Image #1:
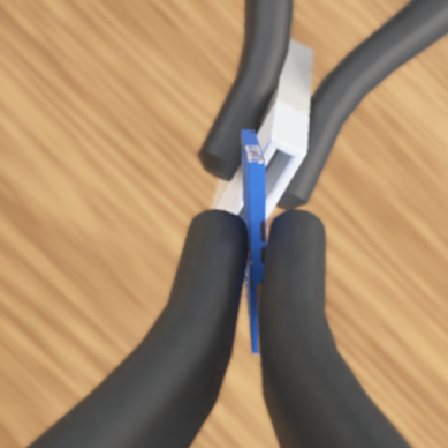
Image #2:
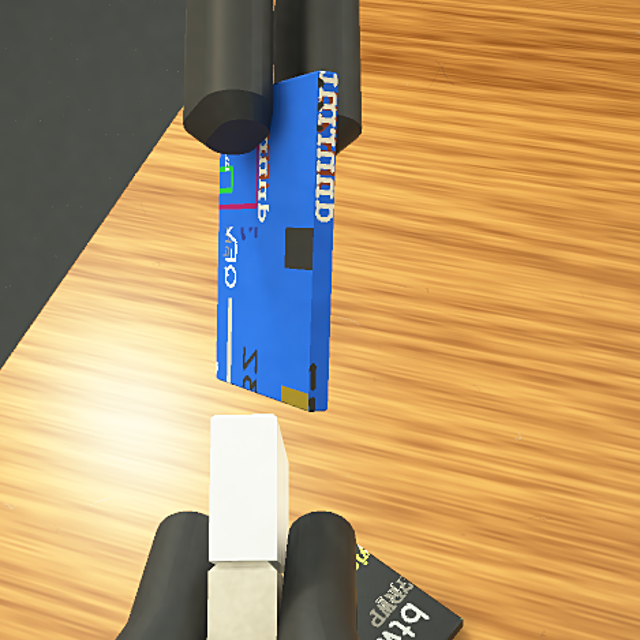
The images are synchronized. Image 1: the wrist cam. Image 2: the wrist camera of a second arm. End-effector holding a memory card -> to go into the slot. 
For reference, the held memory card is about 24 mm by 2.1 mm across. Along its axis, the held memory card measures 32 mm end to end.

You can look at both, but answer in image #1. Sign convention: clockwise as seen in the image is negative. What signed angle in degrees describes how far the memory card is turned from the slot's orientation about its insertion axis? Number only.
28
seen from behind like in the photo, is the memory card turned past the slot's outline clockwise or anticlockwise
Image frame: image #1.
anticlockwise
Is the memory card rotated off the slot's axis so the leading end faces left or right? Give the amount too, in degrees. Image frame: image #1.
4° left
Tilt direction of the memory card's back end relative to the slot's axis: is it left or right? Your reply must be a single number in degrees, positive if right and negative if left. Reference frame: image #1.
4
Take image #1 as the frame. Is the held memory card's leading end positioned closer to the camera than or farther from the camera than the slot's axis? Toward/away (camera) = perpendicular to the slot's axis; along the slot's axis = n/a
closer
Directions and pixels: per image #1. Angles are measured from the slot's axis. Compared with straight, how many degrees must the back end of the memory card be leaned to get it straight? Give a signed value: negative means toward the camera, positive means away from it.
+21°
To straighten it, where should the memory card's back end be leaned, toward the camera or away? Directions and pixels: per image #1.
It should be leaned away from the camera.
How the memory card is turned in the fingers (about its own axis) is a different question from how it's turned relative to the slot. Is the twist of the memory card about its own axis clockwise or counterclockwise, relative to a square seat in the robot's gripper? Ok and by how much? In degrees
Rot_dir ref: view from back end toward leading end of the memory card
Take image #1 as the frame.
1° counterclockwise
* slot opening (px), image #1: [249, 211]
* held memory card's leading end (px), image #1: [249, 204]
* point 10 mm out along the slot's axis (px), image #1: [244, 246]
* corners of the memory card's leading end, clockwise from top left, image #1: [241, 129], [254, 129], [257, 278], [244, 278]
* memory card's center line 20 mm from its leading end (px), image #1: [254, 234]
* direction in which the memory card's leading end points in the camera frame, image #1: [-0.12, -0.07, 0.99]
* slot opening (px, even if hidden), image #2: [254, 439]
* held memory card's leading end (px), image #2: [266, 393]
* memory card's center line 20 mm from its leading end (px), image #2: [271, 204]
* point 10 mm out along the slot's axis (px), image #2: [255, 350]
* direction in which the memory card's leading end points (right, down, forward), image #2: [-0.03, 0.99, 0.12]
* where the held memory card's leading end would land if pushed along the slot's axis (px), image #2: [266, 432]
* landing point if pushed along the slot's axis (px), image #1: [251, 190]
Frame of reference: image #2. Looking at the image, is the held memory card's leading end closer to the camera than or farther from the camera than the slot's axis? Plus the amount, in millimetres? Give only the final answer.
4 mm closer
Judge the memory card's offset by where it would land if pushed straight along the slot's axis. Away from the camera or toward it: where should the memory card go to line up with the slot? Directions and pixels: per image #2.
Away from it
